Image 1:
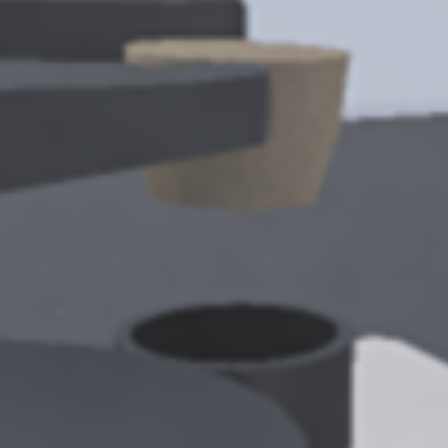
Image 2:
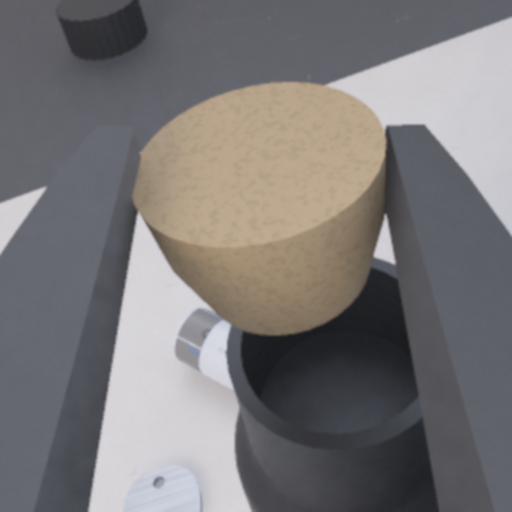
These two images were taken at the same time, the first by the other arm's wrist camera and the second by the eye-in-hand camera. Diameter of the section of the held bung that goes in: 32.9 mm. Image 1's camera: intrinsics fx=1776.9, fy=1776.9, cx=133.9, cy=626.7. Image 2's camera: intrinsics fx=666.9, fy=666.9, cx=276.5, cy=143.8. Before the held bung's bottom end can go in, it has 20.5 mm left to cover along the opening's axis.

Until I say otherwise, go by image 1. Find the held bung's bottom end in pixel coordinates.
(232, 195)
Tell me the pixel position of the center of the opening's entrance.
(234, 332)
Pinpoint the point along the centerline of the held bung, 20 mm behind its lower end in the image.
(237, 64)
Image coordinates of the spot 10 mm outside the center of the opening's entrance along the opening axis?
(233, 270)
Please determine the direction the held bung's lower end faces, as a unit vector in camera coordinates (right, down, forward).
[-0.02, 0.92, 0.39]
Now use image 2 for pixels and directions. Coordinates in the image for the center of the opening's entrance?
(336, 338)
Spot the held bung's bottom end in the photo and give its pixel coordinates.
(285, 264)
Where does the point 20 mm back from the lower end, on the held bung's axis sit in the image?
(259, 165)
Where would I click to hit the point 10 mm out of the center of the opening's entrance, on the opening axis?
(331, 303)
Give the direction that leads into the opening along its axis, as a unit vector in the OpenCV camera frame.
[0.13, 0.76, 0.63]
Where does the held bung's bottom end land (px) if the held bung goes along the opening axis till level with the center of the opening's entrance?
(300, 340)
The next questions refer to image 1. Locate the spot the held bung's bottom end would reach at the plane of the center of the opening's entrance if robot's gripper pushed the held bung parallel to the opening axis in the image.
(233, 321)
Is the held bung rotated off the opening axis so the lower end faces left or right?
left
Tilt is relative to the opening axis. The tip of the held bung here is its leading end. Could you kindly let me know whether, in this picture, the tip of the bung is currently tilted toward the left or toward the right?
The tip is tilted toward the left.
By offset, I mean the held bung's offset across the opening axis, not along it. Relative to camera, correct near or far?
Near
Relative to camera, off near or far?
Far
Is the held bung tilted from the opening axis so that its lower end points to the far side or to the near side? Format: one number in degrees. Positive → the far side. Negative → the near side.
-3
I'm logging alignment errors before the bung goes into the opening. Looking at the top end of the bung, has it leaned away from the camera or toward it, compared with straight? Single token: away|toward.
away
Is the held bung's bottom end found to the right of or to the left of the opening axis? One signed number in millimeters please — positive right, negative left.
-0.2
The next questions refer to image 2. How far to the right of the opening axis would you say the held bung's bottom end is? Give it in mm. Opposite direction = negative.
-6.3
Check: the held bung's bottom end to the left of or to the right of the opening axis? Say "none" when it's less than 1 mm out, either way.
left
